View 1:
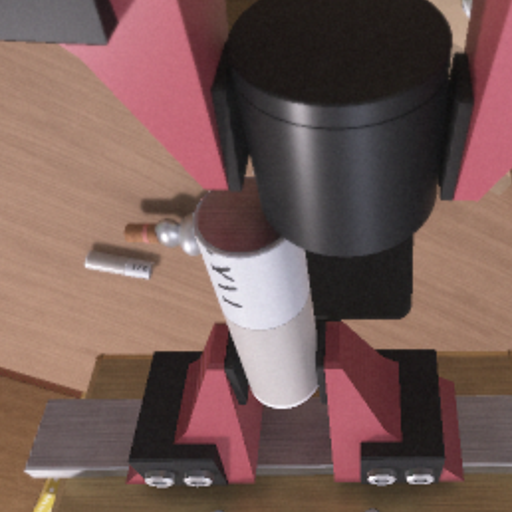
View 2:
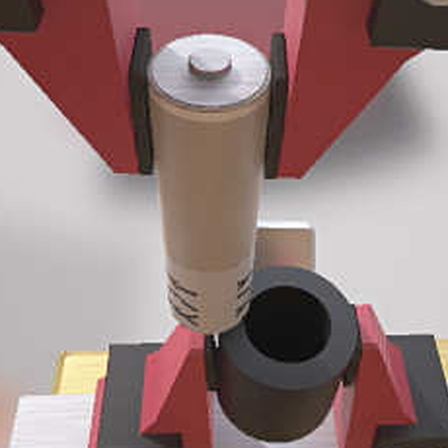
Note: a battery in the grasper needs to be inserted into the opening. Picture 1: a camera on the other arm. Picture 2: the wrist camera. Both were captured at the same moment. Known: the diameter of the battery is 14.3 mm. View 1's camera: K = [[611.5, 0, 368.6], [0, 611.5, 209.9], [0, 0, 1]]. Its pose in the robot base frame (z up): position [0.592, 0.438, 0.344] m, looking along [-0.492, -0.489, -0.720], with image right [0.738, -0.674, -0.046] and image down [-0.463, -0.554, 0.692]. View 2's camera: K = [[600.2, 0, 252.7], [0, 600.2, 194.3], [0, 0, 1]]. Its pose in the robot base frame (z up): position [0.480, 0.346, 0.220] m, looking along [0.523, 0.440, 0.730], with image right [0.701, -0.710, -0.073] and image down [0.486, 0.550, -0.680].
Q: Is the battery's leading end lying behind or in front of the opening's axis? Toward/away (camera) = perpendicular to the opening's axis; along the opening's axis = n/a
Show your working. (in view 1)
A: Leading end at [245, 213], opening at [348, 185]
Gap along the axis ≈ 0.8 mm
Pushed straight in, it lands at [244, 209]
Its miss has a component of 8.0 px toward the viewer
Scale that way ≈ 5.41 px/mm
Offset = 8.0 / 5.41 = 1.5 mm
Answer: in front
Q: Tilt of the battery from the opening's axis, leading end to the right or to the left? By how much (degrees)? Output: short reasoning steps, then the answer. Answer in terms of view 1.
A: Leading end at [245, 213]
50 mm back along its center line: [285, 374]
If it were straight, that would be at [288, 380]
The difference has a component of 1.8 px to the left
At about 5.15 px/mm, that's 1.8 / 5.15 = 0.3 mm
Its rear end leans asin(0.3 / 50) = 0° that way
Answer: 0°
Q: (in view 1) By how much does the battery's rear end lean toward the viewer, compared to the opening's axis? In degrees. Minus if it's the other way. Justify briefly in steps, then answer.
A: Leading end at [245, 213]
50 mm back along its center line: [285, 374]
If it were straight, that would be at [288, 380]
The difference has a component of 6.5 px away from the viewer
At about 4.68 px/mm, that's 6.5 / 4.68 = 1.4 mm
Its rear end leans asin(1.4 / 50) = 2° that way, so its leading end points toward the viewer
Answer: -2
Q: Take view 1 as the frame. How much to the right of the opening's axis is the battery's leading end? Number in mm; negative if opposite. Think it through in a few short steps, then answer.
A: Leading end at [245, 213], opening at [348, 185]
Gap along the axis ≈ 0.8 mm
Pushed straight in, it lands at [244, 209]
Its miss has a component of 106.4 px to the left
Scale that way ≈ 7.42 px/mm
Offset = 106.4 / 7.42 = 14.3 mm
Answer: -14.3
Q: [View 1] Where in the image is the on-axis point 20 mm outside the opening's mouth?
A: [353, 270]
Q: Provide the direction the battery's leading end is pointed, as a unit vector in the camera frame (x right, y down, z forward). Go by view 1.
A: [0.00, -0.64, -0.77]
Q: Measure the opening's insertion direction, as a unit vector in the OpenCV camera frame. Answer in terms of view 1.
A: [-0.01, -0.66, -0.75]
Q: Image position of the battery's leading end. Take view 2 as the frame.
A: [209, 298]
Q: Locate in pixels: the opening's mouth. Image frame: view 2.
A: [287, 322]
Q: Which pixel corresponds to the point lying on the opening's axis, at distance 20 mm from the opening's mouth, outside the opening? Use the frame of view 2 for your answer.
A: [302, 254]
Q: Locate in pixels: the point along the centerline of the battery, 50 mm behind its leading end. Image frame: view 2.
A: [209, 68]
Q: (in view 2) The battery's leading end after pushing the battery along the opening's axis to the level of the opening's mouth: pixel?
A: [209, 300]
